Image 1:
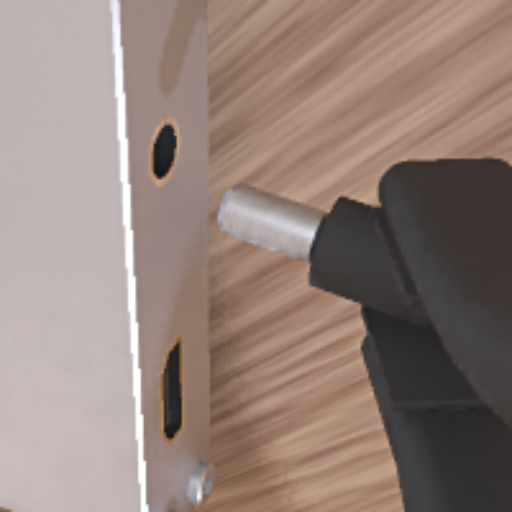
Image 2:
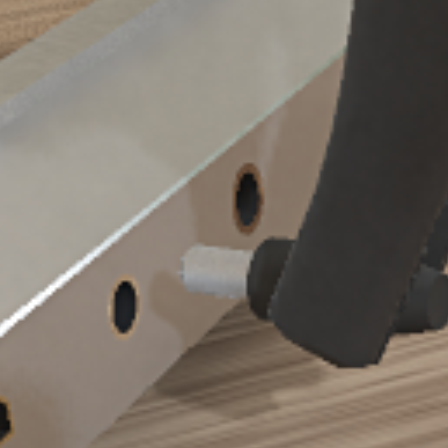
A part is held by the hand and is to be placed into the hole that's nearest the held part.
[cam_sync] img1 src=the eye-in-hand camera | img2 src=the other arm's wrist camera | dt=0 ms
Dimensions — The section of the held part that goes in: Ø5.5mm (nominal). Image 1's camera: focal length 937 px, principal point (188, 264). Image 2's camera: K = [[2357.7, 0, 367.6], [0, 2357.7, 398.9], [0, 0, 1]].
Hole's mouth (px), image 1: (164, 151)
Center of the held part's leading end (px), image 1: (226, 205)
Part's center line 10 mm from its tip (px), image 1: (316, 237)
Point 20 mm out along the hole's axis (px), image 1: (337, 184)
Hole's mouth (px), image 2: (124, 307)
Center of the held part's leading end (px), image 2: (189, 268)
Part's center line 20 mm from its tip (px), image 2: (338, 288)
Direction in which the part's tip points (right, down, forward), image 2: [-0.86, -0.14, 0.49]
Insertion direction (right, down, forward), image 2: [-0.92, -0.08, 0.38]
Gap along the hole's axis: 10 mm
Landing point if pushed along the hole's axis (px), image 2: (110, 263)
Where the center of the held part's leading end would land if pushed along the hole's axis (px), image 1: (138, 187)
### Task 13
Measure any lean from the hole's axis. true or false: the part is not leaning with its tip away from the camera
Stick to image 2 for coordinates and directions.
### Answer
false
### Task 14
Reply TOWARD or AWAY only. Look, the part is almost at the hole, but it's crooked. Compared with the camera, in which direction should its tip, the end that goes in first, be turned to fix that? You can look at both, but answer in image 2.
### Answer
TOWARD
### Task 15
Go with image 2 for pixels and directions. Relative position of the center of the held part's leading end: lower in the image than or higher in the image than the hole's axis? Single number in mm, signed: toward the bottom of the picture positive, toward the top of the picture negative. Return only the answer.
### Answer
-5
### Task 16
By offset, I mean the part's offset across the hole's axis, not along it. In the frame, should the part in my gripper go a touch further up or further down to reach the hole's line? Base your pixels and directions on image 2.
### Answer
down
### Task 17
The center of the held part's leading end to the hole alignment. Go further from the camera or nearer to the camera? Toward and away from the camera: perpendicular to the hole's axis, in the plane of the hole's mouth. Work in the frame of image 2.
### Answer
Further
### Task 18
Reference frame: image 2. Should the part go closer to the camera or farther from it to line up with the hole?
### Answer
Farther
